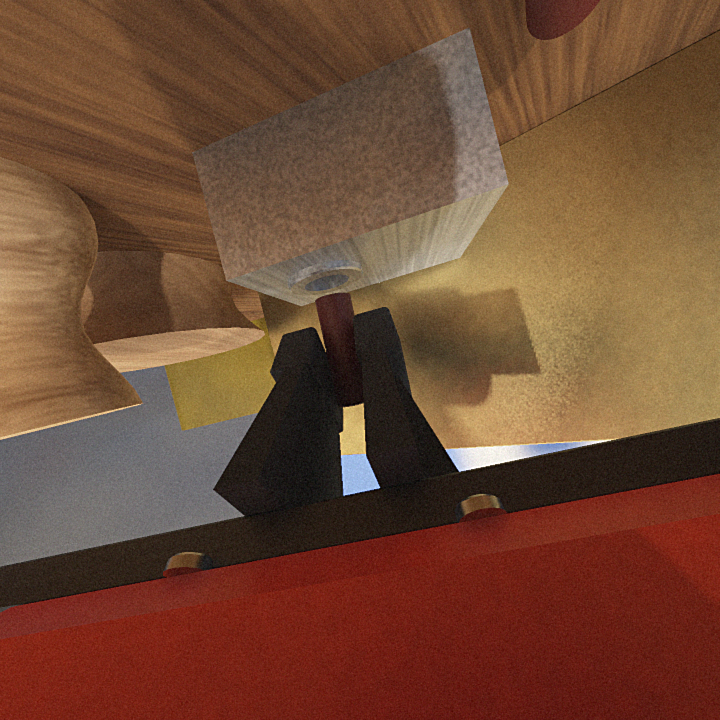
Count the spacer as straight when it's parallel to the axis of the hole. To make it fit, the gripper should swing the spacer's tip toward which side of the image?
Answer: Left
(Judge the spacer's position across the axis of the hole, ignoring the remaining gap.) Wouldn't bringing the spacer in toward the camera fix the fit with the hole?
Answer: Yes
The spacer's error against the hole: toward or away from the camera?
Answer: Away
